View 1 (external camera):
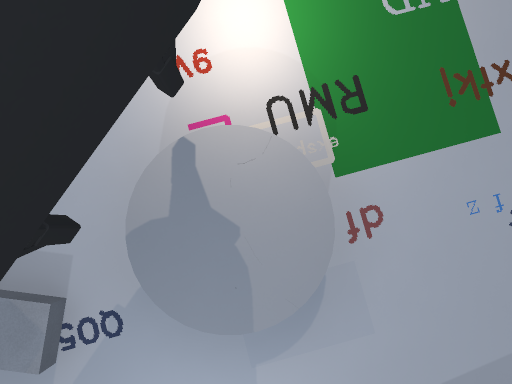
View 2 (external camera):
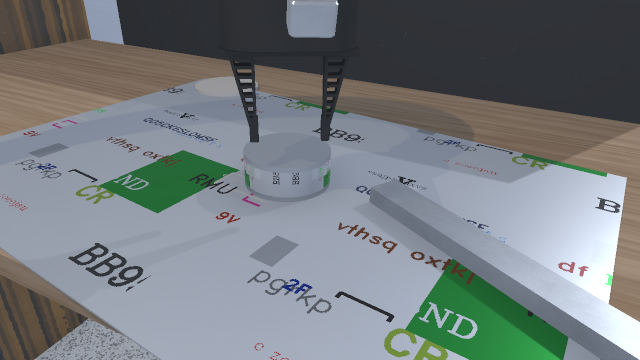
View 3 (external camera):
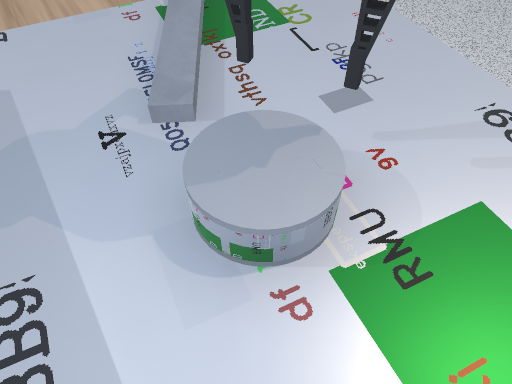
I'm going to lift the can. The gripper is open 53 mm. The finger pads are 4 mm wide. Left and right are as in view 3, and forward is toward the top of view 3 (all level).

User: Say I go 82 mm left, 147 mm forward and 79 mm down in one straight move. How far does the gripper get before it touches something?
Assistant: About 112 mm
